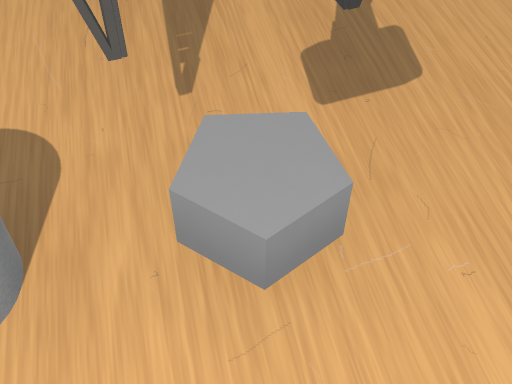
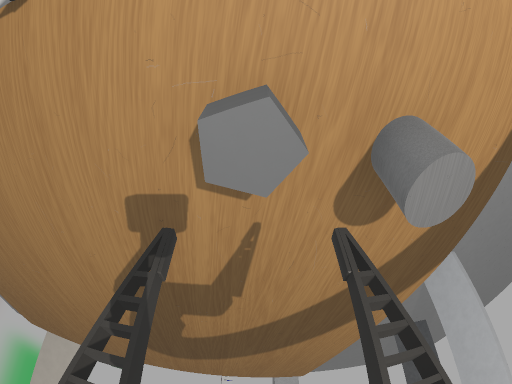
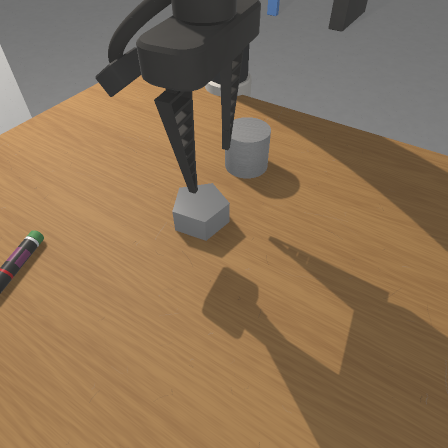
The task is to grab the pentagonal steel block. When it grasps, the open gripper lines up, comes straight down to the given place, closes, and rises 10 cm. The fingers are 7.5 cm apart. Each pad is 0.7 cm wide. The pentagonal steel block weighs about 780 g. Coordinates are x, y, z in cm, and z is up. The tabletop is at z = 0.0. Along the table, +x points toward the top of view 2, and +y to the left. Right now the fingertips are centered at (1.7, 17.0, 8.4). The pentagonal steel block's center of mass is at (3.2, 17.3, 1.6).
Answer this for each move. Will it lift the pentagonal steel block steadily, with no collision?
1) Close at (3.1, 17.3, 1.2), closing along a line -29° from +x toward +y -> Yes.
